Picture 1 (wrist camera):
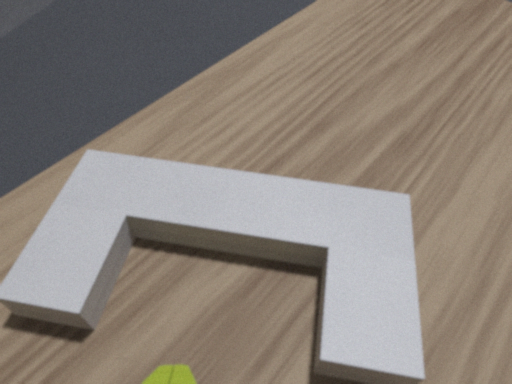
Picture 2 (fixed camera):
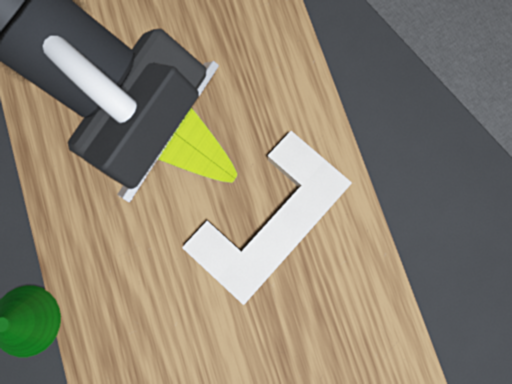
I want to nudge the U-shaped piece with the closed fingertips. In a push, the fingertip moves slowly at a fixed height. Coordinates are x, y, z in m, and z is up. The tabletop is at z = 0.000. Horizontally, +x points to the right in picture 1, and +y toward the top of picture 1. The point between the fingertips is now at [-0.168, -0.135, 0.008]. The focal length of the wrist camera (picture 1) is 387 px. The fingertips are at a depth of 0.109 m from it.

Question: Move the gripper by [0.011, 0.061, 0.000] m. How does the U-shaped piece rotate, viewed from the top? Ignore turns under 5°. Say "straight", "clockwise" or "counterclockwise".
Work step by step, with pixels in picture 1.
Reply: The push goes from [174, 370] to [225, 198].
In picture 1, it goes mostly up.
The center of mass is at [227, 236].
The push's line passes left of the center of mass.
Pushing up, left of the center of mass, turns it clockwise.
Answer: clockwise

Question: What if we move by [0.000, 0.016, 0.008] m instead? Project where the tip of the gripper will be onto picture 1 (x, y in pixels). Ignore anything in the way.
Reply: [177, 305]

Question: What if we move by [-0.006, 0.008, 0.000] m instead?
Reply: [156, 339]

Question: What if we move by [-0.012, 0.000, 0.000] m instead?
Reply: [130, 370]

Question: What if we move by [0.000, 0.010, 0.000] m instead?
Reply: [179, 333]

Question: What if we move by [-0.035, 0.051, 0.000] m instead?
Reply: [96, 220]
